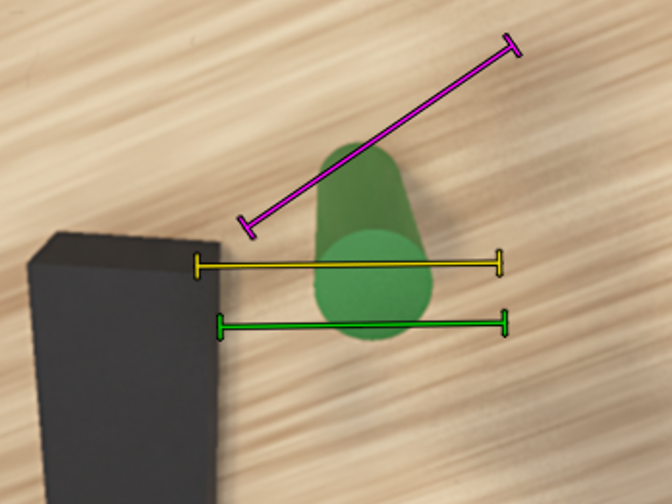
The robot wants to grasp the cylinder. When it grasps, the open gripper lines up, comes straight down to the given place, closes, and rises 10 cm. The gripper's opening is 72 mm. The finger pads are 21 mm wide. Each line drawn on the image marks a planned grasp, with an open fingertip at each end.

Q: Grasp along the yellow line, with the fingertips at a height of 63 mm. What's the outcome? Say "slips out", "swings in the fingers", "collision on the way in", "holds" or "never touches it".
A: holds
